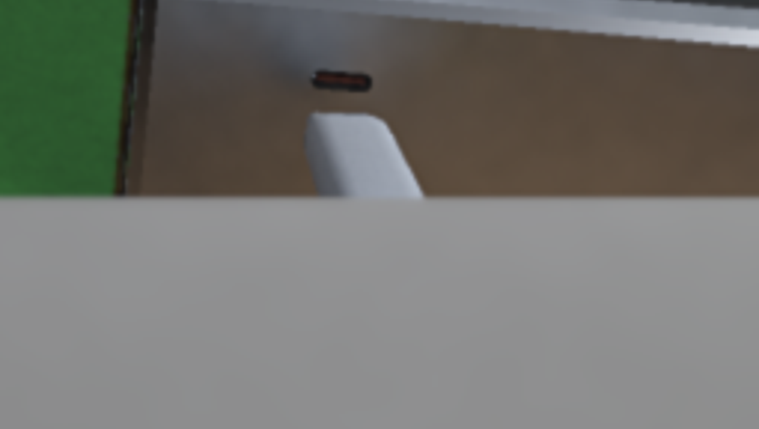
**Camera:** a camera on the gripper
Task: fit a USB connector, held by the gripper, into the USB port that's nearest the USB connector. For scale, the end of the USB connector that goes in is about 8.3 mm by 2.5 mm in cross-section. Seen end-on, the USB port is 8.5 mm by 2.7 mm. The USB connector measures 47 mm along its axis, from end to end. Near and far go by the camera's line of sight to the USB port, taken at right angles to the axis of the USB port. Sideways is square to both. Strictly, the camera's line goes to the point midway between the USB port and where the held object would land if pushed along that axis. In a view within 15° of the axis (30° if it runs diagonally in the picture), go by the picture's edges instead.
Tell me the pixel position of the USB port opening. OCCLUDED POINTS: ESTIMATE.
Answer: [341, 81]
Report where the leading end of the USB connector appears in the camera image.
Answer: [339, 121]
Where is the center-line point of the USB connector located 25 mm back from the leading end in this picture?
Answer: [368, 193]
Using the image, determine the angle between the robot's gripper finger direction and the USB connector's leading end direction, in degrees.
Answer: 3°
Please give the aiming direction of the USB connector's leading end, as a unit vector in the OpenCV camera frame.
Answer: [0.04, -0.24, 0.97]
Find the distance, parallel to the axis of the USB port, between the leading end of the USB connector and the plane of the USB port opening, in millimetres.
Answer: 10 mm
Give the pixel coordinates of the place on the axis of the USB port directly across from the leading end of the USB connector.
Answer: [354, 101]
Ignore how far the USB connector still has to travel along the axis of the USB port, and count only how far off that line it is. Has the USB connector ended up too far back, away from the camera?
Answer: Yes
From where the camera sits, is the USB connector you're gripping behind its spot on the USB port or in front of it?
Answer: Behind
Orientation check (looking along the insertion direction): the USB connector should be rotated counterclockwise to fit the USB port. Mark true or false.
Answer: False
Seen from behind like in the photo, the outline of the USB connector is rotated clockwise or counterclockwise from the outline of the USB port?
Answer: counterclockwise
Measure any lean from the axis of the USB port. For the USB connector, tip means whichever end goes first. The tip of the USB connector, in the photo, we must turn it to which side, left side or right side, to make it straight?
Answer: left
